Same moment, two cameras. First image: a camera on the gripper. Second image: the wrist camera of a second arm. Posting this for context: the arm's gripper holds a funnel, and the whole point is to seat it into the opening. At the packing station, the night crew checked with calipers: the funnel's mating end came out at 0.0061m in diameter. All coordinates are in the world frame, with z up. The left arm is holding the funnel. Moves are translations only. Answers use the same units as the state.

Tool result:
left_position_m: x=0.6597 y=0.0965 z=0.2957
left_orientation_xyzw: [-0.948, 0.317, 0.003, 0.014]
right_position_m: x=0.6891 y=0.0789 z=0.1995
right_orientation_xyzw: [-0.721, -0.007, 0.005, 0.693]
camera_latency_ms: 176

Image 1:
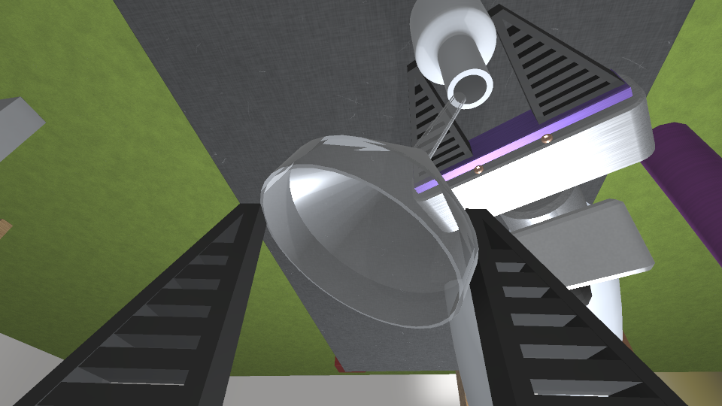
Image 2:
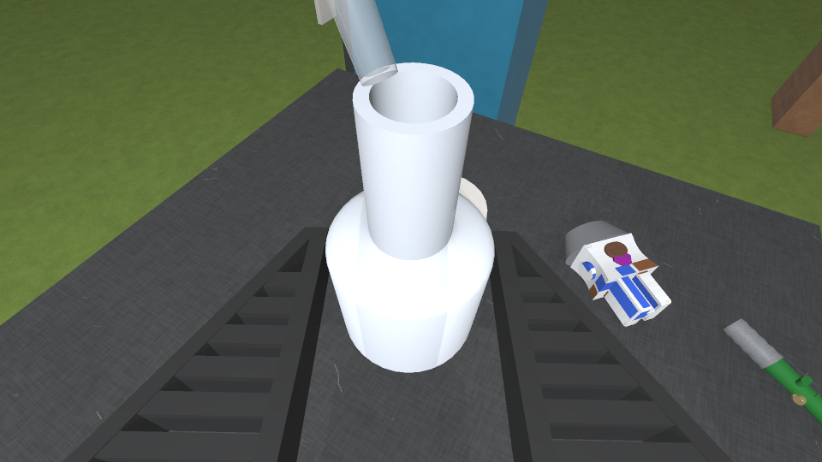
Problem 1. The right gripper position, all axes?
x=0.6891 y=0.0789 z=0.1995
